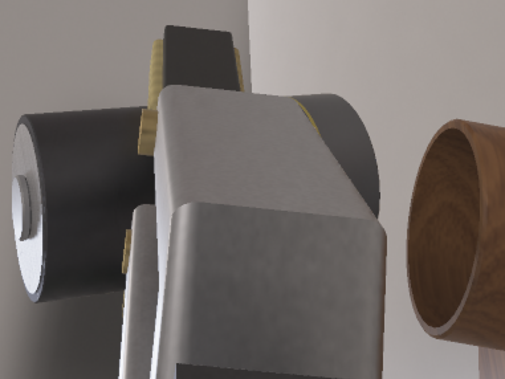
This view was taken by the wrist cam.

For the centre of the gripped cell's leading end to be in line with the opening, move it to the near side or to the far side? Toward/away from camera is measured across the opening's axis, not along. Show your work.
Tip at [337, 174], opening at [440, 224]
Gap along the axis ≈ 11.1 mm
Pushed straight in, it lands at [405, 187]
Its miss has a component of 39.6 px to the far side
Scale that way ≈ 2.21 px/mm
Offset = 39.6 / 2.21 = 17.9 mm
=> Near side
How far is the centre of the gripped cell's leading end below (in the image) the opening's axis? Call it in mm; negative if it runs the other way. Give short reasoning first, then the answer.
Tip at [337, 174], opening at [440, 224]
Gap along the axis ≈ 11.1 mm
Pushed straight in, it lands at [405, 187]
Its miss has a component of 30.9 px toward the top of the picture
Scale that way ≈ 6.81 px/mm
Offset = 30.9 / 6.81 = 4.5 mm
=> -4.5
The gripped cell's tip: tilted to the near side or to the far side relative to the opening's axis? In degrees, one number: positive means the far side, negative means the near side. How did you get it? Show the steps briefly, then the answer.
If it were straight, the gripped cell would be seen about 77° from end-on
It's seen about 61° from end-on
Its back end leans 77 - 61 = 16° to the near side, so its tip points to the far side
=> 16
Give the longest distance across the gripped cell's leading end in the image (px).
167 px
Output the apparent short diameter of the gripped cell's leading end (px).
79 px
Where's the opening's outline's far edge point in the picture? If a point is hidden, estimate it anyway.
[410, 217]
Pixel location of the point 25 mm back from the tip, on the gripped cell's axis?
[191, 190]
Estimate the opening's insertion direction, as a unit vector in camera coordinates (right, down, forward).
[0.98, 0.18, 0.02]
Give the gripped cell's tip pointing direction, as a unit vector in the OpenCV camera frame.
[0.94, -0.02, 0.33]
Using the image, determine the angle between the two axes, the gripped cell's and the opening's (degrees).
21°
